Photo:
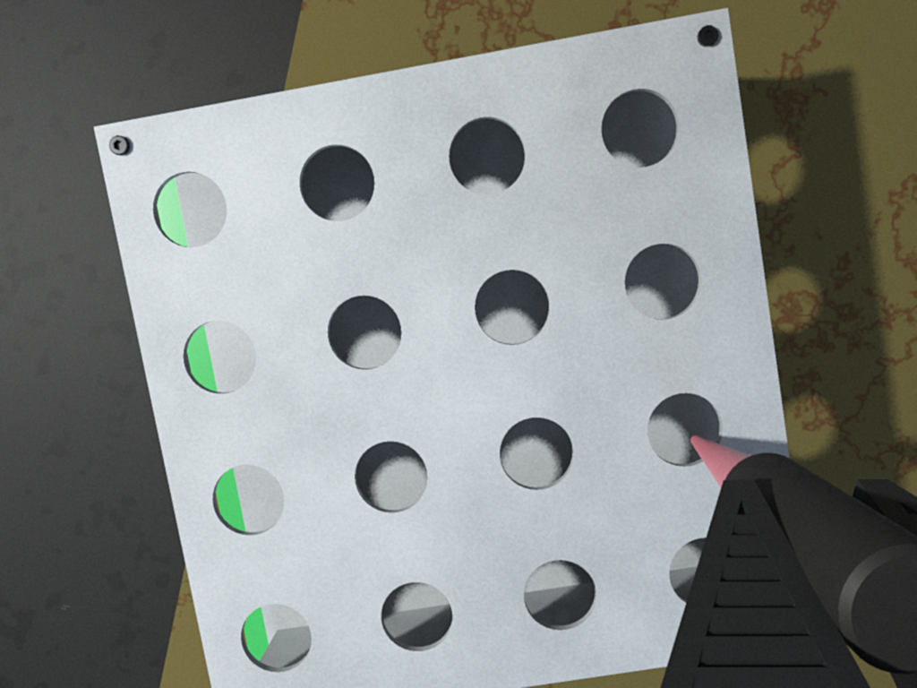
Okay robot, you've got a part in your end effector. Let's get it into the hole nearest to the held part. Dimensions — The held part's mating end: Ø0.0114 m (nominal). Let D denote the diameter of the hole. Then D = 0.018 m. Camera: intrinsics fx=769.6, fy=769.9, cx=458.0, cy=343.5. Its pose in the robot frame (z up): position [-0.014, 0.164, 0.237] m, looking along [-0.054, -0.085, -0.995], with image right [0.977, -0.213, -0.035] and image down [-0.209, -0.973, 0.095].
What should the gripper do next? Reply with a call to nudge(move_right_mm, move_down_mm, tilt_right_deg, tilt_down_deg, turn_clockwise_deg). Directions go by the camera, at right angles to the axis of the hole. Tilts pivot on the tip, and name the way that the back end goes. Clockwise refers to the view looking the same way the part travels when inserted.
nudge(-1.0, -1.2, 0, 0, 0)

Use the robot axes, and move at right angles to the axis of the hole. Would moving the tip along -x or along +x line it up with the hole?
-x

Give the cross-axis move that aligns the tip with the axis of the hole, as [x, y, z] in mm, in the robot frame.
[-0.7, 1.4, 0.0]

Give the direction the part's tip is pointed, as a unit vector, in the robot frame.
[0.00, 0.00, -1.00]

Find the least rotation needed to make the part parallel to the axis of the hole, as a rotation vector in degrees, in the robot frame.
[0, 0, 0]

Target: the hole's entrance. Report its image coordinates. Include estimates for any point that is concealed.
(684, 429)

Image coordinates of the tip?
(695, 440)

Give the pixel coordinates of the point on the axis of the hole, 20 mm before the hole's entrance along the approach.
(708, 449)

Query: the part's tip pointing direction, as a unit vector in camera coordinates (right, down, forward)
[0.03, -0.09, 1.00]

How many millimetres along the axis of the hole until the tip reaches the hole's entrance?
6 mm

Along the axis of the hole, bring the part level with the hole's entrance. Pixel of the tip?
(688, 434)
